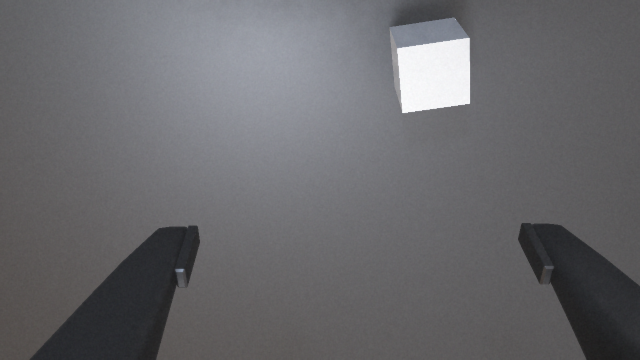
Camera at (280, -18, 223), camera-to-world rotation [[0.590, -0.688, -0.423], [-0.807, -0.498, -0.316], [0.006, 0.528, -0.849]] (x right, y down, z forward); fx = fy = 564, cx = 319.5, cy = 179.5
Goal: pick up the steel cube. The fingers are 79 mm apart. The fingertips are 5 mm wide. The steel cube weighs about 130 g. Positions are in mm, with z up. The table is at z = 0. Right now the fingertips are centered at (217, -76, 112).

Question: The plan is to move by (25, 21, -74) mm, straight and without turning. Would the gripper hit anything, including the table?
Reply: No

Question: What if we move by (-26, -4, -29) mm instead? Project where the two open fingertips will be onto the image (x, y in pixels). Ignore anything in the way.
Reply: (183, 235) and (436, 233)

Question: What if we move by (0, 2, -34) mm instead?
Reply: (214, 160) and (480, 158)

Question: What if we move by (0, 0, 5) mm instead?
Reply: (195, 244) and (524, 242)

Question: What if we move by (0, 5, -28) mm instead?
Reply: (200, 164) and (476, 162)

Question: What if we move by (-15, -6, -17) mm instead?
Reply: (202, 239) and (477, 237)

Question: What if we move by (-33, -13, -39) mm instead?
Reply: (204, 244) and (438, 242)
